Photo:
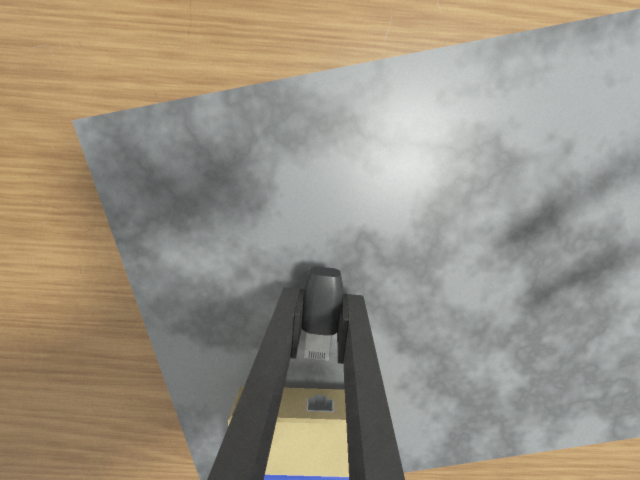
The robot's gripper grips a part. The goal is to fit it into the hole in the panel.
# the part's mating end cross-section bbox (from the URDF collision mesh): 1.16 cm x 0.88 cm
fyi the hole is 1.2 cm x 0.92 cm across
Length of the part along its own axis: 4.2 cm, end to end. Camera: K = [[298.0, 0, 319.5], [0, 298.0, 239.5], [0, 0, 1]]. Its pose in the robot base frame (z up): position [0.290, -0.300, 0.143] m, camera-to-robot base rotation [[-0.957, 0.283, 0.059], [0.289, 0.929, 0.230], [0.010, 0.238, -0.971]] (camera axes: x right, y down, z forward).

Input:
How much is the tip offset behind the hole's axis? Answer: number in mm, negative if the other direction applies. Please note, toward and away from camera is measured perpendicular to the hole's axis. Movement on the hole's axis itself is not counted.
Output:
0.4

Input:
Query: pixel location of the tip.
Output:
(316, 355)

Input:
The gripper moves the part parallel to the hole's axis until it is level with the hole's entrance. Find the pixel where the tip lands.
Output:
(314, 403)

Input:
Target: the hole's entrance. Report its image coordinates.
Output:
(320, 404)

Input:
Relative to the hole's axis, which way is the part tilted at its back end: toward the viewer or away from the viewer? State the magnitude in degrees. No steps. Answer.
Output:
Toward, 1°

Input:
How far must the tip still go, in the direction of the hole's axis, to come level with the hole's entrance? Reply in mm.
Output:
27.4 mm

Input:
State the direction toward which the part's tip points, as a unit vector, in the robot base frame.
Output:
[0.38, 0.93, -0.02]

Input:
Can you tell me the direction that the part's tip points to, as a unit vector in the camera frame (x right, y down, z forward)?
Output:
[-0.09, 0.96, 0.25]

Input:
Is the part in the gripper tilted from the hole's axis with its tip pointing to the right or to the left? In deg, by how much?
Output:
Left, 3°

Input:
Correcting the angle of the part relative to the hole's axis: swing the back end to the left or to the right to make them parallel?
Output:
Left

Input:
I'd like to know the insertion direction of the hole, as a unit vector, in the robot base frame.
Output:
[0.34, 0.94, 0.00]

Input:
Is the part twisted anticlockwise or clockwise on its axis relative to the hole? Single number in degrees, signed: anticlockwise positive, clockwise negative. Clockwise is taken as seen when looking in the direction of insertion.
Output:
-3

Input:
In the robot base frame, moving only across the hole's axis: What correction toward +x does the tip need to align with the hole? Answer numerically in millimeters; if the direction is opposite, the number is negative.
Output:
-2.9
